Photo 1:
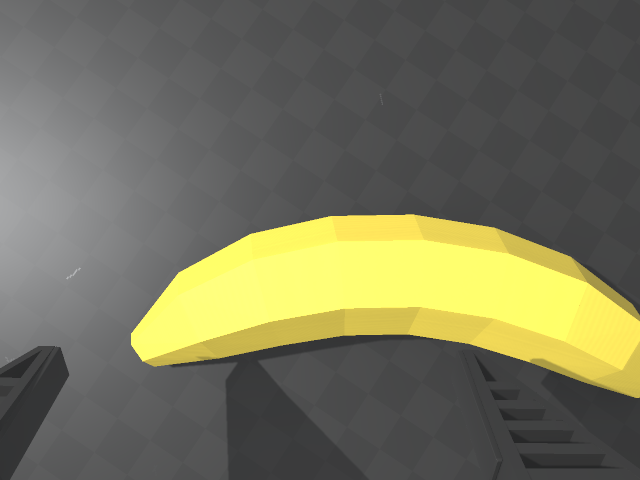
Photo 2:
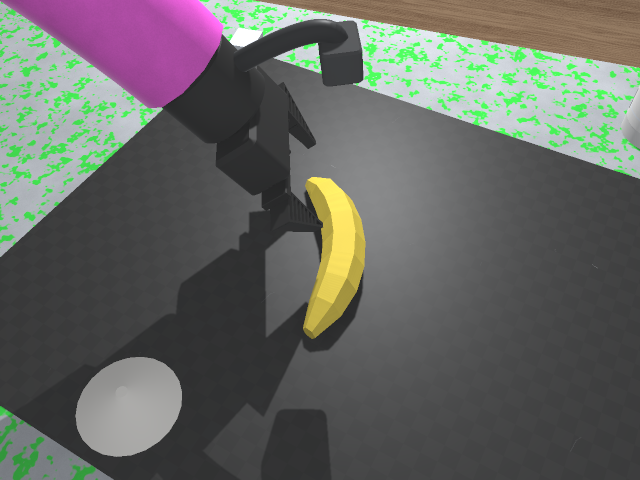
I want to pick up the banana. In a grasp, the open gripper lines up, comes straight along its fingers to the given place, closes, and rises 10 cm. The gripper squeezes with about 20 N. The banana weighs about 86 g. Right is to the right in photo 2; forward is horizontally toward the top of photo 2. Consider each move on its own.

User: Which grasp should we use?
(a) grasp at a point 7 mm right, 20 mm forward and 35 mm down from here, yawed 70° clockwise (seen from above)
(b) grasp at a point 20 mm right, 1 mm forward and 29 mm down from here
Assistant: (a)

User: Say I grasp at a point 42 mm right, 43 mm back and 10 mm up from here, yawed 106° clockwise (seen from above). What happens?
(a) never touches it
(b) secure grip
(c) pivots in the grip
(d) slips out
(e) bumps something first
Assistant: a

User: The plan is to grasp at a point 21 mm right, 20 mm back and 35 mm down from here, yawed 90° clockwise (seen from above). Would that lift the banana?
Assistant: Yes.
